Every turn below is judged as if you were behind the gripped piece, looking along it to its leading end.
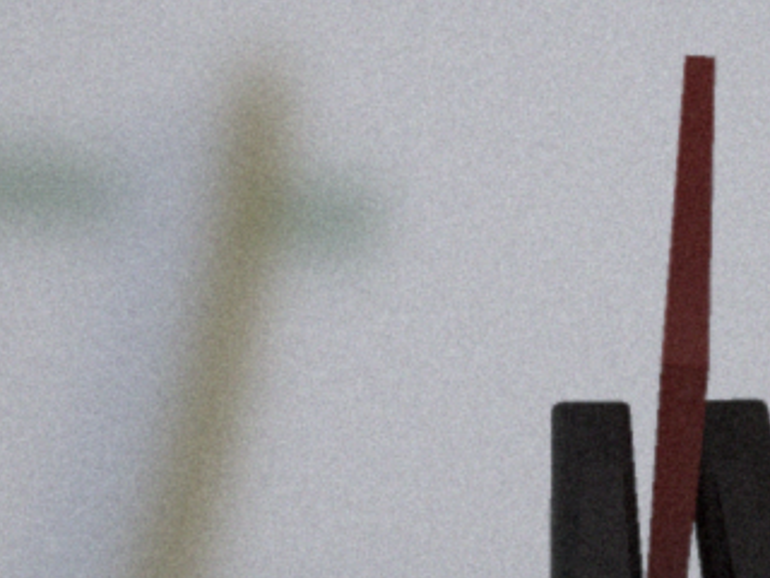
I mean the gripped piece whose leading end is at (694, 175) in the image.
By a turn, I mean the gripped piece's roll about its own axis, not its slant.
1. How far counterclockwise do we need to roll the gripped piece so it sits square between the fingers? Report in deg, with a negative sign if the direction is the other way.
-8.1
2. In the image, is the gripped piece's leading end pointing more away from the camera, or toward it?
Toward
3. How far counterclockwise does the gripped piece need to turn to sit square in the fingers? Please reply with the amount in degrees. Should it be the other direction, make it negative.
-8.1
